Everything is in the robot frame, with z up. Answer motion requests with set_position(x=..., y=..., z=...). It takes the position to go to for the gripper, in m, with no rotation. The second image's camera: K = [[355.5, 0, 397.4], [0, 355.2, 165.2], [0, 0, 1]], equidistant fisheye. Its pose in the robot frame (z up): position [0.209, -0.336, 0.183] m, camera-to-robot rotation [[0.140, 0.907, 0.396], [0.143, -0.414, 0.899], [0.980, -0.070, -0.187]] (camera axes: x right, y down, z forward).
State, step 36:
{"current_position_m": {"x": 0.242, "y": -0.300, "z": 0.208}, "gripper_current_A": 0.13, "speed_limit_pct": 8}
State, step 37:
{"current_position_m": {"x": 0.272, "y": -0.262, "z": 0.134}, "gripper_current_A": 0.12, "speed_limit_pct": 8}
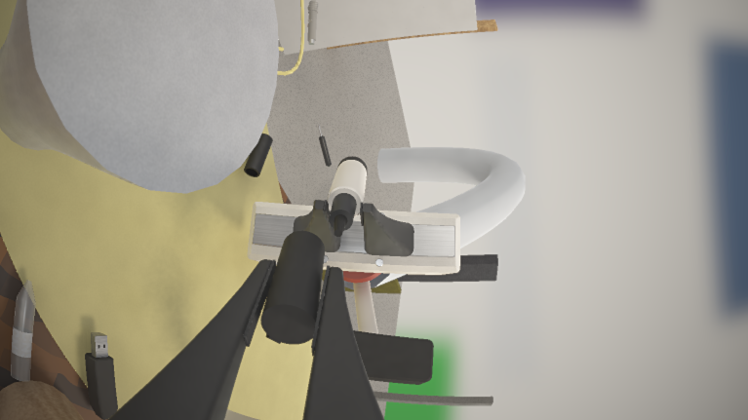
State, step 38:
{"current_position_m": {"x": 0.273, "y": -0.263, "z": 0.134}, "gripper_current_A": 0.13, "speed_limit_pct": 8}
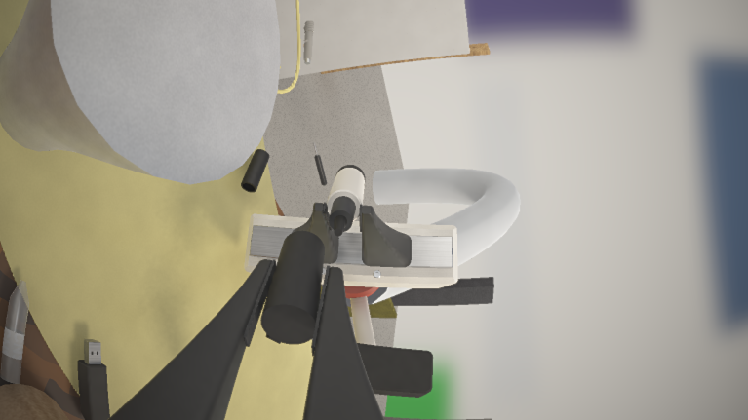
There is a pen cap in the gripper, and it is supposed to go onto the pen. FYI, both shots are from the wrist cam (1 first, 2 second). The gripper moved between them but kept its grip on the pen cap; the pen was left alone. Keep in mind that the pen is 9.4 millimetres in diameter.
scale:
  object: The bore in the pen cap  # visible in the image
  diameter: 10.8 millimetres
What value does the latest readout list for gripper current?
0.13 A

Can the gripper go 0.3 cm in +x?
set_position(x=0.276, y=-0.263, z=0.134)

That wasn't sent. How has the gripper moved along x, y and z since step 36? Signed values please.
{"x": 0.031, "y": 0.037, "z": -0.074}
